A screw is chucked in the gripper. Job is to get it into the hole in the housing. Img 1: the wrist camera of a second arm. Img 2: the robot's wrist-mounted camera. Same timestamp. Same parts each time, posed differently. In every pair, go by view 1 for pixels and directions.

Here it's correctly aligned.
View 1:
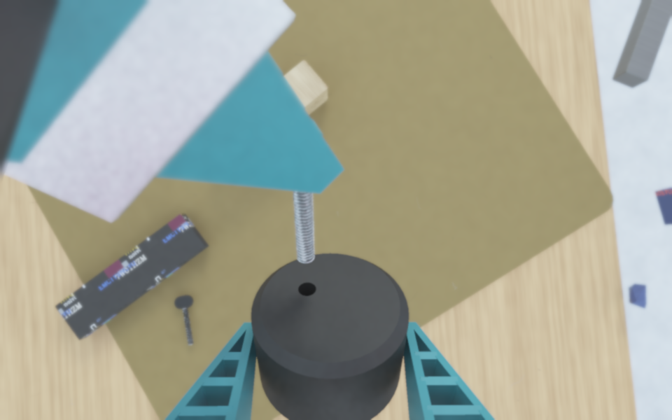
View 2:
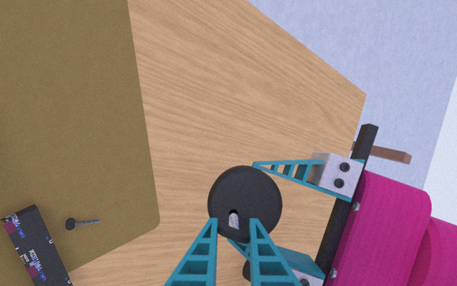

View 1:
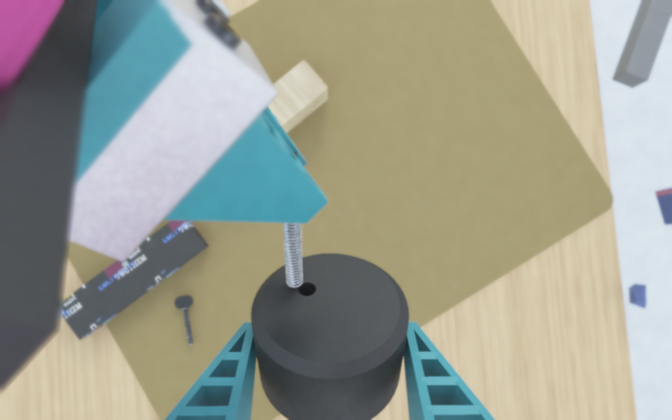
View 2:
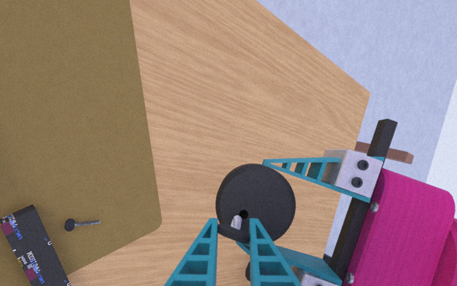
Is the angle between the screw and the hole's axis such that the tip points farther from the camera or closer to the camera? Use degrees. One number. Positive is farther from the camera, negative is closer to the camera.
-4
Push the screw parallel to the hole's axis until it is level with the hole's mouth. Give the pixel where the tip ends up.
(294, 283)

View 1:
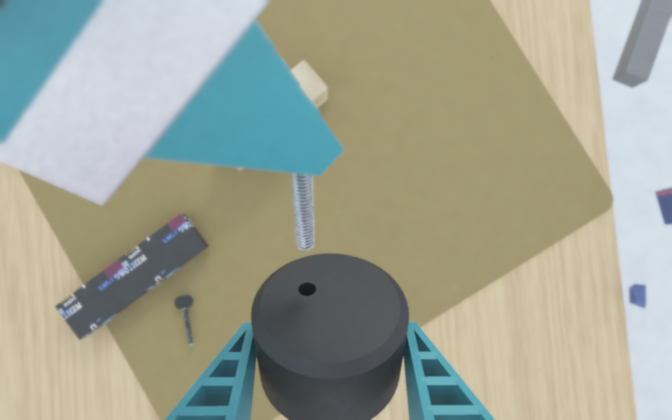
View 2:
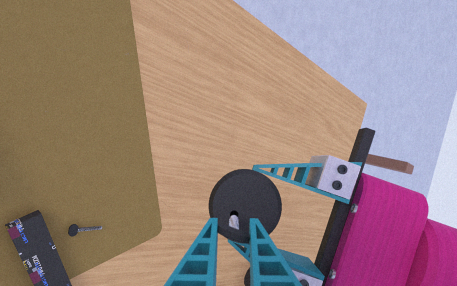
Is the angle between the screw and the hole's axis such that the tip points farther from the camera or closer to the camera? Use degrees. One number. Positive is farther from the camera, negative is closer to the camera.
0
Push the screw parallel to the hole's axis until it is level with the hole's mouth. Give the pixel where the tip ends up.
(307, 288)

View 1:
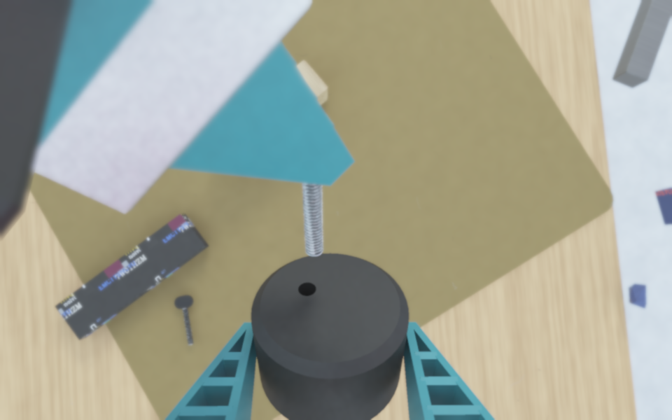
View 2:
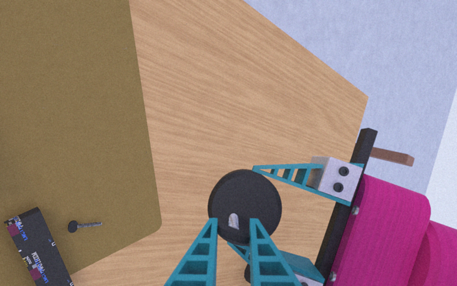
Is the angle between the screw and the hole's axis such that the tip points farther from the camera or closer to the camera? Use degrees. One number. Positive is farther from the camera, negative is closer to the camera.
0
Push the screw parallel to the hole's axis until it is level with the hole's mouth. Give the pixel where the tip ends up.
(315, 287)
